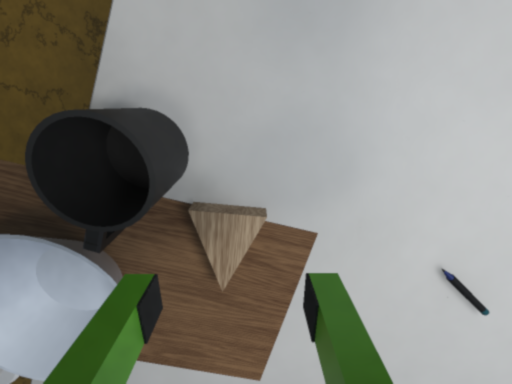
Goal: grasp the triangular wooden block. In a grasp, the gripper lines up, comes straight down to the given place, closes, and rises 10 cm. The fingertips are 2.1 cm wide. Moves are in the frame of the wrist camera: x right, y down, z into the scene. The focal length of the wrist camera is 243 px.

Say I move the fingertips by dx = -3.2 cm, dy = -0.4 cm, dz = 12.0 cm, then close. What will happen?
A finger hits the triangular wooden block on the way in.

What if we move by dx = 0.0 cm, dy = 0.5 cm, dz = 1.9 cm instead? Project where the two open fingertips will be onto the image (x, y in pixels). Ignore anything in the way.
(173, 286) and (297, 285)

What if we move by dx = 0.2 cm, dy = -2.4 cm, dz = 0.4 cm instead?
(167, 241) and (306, 240)

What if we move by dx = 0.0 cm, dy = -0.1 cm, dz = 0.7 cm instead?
(165, 283) and (301, 283)

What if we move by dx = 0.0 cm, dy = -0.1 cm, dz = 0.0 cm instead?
(160, 288) and (304, 287)
